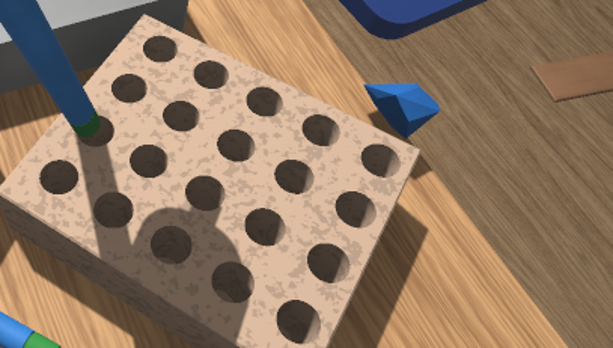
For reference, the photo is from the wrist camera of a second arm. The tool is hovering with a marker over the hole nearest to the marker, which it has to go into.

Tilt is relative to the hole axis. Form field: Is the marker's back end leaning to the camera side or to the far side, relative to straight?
The back end leans 9° to the camera side.
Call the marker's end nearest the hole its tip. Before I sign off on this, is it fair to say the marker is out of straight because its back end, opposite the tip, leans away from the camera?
No
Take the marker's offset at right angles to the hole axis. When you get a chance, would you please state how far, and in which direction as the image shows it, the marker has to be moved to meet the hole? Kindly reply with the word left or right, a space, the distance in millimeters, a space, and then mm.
right 3.8 mm
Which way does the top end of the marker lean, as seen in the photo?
Left
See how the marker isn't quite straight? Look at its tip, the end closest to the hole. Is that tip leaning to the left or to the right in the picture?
Right
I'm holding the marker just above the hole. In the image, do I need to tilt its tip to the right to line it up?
No
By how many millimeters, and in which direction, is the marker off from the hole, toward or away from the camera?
2.0 mm away from the camera
